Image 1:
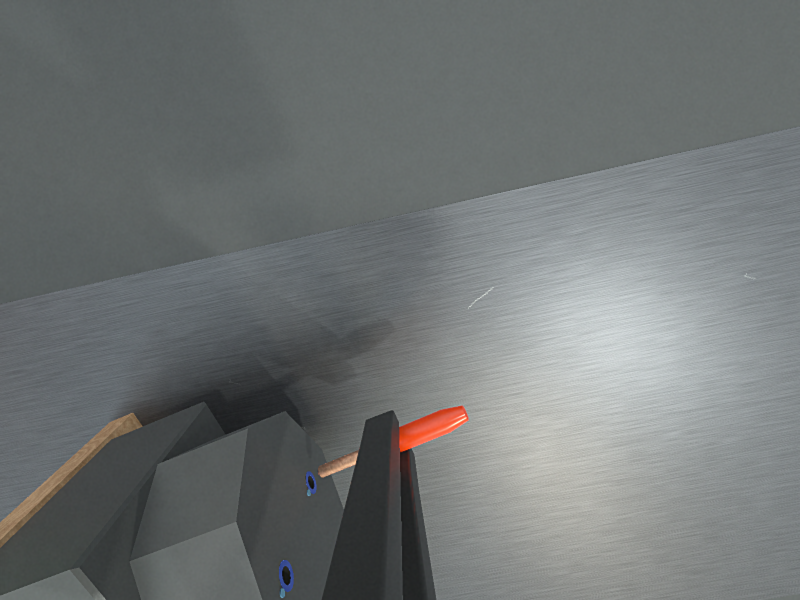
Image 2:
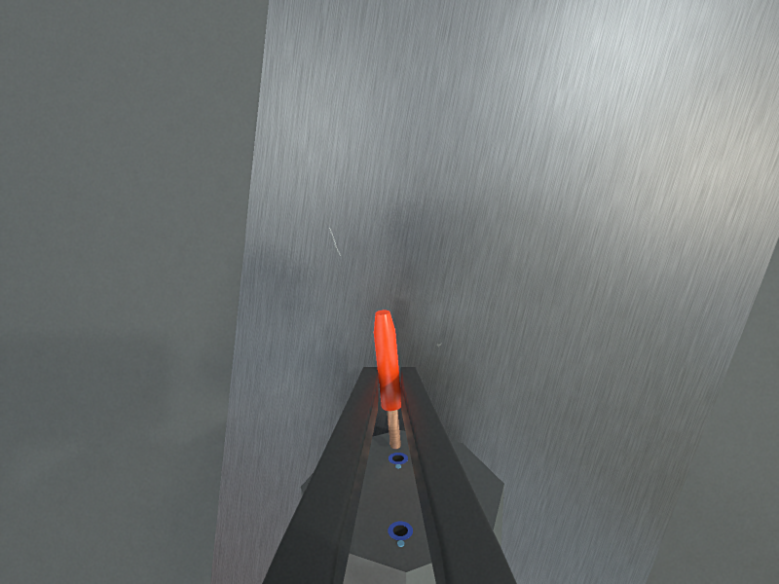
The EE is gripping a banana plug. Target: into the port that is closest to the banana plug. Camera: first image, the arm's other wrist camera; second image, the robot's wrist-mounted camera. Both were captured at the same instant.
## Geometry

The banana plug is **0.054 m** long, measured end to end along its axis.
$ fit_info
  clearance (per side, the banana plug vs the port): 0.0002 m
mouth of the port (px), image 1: (311, 482)
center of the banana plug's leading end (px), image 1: (319, 472)
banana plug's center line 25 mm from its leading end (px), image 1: (384, 445)
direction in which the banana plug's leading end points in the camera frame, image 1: [-0.89, 0.42, 0.19]
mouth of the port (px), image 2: (398, 458)
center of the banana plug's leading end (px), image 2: (395, 446)
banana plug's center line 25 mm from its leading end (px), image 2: (390, 388)
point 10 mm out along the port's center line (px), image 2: (397, 434)
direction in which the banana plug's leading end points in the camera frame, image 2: [0.09, 0.95, 0.29]
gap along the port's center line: 3.2 mm
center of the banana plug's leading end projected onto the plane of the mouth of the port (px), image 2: (395, 454)
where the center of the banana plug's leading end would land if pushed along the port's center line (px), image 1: (311, 475)
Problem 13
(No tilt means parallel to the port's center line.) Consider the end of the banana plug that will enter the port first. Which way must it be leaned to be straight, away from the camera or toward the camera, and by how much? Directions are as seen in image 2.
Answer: Toward the camera, 3.7°
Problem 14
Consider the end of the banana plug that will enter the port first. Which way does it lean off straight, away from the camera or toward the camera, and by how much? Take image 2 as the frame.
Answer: Away from the camera, 3.7°
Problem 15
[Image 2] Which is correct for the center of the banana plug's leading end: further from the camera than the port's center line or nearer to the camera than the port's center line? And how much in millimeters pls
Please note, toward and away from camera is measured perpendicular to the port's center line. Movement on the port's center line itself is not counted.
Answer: 2.6 mm further
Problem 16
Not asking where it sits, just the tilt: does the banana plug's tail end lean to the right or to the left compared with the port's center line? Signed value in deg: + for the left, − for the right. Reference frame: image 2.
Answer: +4.0
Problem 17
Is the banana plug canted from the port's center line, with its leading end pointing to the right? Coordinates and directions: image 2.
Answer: yes
